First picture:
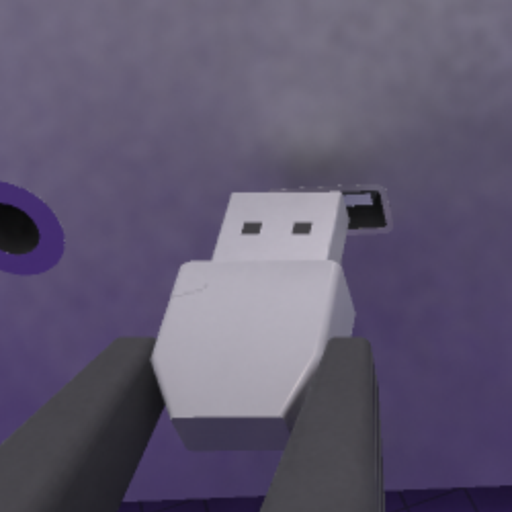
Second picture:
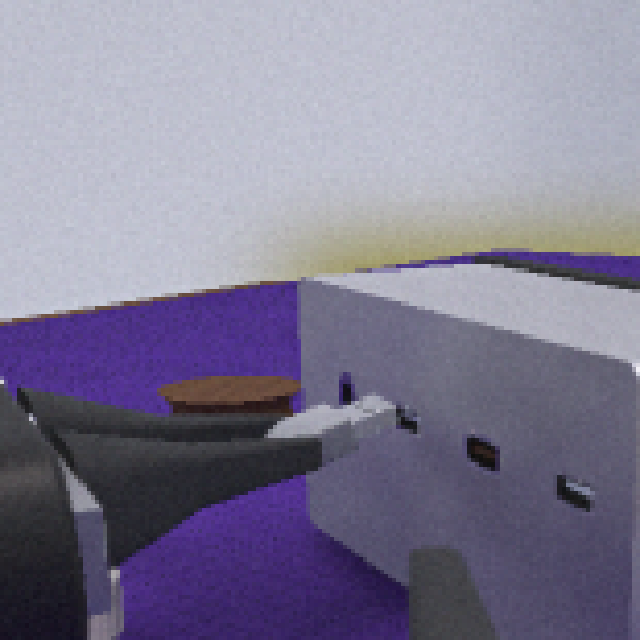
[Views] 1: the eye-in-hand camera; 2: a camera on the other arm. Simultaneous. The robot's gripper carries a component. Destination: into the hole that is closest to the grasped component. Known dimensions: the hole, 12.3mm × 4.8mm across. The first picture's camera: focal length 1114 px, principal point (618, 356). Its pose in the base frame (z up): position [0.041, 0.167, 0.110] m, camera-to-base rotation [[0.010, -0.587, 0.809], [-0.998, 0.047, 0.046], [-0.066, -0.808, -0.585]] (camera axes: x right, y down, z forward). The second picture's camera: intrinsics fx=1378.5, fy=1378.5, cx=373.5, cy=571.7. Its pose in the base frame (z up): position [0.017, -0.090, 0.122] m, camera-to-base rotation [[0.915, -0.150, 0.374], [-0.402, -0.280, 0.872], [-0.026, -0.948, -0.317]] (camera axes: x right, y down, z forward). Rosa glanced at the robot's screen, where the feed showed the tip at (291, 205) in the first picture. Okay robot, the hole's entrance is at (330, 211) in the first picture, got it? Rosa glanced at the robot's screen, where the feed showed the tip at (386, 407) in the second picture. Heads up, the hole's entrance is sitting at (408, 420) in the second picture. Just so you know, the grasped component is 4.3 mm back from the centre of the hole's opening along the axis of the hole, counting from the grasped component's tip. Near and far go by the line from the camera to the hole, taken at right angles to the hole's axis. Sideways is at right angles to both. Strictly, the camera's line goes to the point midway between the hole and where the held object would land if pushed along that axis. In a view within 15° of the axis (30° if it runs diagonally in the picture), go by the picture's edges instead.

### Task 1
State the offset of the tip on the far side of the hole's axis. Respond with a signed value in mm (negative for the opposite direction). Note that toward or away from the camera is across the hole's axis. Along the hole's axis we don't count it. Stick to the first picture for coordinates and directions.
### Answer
-1.2
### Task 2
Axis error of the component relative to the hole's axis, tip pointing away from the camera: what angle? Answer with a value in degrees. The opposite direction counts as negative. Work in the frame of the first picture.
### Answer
-12.9
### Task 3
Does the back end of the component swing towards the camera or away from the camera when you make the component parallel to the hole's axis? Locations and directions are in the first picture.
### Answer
Towards
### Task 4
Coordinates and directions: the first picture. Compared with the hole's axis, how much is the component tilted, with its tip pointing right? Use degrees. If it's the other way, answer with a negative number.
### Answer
-8.6
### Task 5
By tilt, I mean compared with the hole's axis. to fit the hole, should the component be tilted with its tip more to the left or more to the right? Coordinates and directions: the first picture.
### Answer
right
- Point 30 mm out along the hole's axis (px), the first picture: (259, 367)
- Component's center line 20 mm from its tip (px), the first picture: (255, 347)
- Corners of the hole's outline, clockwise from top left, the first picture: (271, 195), (379, 189), (387, 227), (282, 232)
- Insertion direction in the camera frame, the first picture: [0.01, -0.59, 0.81]
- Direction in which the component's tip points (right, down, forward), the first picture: [-0.01, -0.78, 0.62]
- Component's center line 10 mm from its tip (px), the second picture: (350, 422)
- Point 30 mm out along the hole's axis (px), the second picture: (290, 434)
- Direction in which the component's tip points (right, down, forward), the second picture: [0.88, -0.40, 0.28]
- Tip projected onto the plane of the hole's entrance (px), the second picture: (403, 405)
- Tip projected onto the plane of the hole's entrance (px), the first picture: (300, 187)
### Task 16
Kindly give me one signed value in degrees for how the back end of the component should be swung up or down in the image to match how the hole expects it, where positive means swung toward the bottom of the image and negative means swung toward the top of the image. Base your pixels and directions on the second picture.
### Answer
-15.0°
